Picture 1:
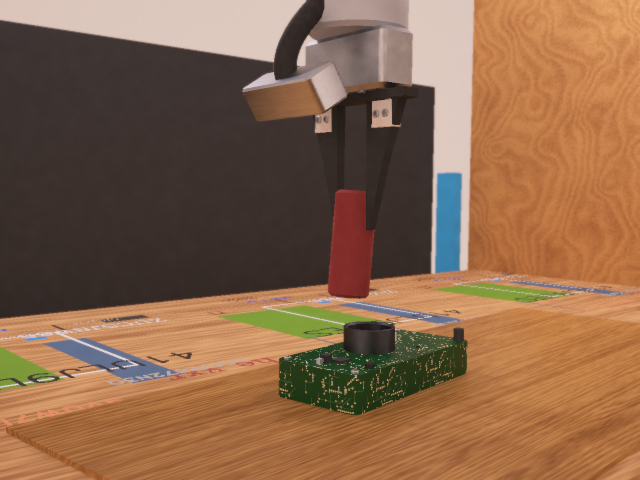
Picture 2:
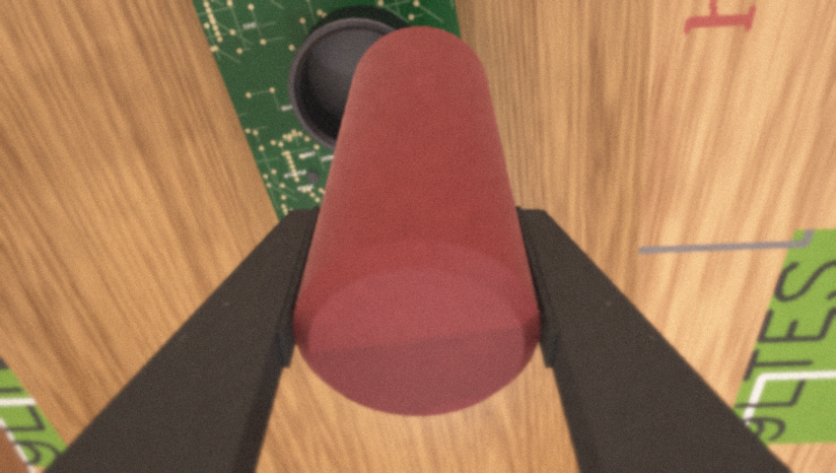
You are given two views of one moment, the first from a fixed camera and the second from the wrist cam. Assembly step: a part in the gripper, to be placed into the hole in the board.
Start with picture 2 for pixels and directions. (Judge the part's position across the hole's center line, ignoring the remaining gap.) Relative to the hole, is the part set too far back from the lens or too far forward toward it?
Too far forward toward the lens, 8.5 mm.
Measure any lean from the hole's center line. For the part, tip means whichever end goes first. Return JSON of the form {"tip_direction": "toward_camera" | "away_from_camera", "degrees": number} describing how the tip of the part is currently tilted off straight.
{"tip_direction": "toward_camera", "degrees": 5}
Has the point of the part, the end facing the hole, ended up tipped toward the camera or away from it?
Toward the camera
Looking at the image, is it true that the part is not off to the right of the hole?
No
